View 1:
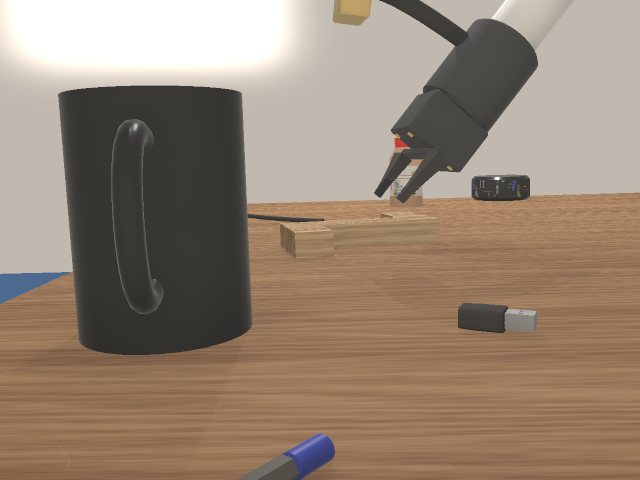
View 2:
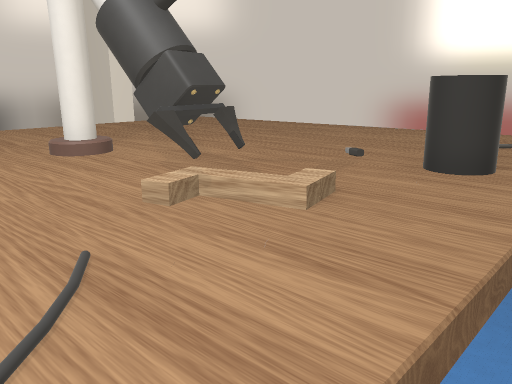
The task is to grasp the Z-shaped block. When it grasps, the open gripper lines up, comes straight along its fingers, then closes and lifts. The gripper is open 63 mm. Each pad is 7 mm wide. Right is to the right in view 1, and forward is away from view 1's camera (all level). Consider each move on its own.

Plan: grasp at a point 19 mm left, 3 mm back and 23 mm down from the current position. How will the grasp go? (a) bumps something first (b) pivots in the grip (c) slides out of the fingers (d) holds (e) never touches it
d

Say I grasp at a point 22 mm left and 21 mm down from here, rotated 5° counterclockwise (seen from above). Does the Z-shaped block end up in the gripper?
Yes.

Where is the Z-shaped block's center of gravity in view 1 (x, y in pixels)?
(359, 232)

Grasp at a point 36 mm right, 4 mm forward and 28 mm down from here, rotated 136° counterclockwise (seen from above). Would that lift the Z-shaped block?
No

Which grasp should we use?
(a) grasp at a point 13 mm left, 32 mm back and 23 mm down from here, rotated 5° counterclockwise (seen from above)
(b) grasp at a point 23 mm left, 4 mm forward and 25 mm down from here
(b)

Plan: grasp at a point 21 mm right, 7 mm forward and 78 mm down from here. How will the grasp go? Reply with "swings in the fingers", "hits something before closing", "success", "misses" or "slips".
hits something before closing

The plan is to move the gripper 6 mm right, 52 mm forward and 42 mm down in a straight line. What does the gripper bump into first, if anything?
The Z-shaped block

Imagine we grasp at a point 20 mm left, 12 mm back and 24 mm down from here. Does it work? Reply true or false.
true

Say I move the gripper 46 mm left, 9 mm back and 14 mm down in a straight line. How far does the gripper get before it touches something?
All the way

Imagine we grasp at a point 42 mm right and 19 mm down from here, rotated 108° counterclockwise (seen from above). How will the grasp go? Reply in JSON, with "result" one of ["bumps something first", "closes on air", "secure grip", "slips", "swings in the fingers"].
{"result": "slips"}

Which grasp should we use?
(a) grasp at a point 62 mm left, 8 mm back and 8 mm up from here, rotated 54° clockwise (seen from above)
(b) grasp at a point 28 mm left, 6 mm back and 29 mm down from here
(b)

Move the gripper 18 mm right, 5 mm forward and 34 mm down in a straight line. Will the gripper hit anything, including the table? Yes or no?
Yes

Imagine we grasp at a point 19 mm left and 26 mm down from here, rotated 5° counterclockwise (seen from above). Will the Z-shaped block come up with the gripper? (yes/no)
yes

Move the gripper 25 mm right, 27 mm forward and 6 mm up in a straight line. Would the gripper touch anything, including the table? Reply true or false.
false

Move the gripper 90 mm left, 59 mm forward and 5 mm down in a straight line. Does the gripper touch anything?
No
